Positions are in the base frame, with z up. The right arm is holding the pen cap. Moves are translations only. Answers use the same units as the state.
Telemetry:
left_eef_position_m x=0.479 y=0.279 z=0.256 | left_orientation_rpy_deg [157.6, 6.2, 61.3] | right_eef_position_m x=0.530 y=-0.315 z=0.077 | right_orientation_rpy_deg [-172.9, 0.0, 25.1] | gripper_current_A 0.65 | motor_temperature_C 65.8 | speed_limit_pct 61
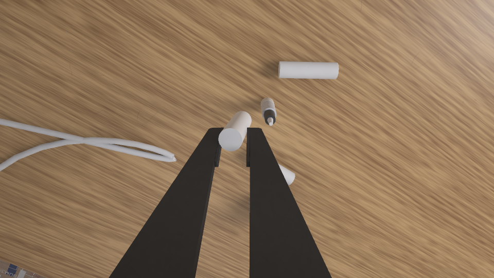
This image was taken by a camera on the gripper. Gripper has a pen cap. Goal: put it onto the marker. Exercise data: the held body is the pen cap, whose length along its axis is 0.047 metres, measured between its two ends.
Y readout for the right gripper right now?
-0.315 m
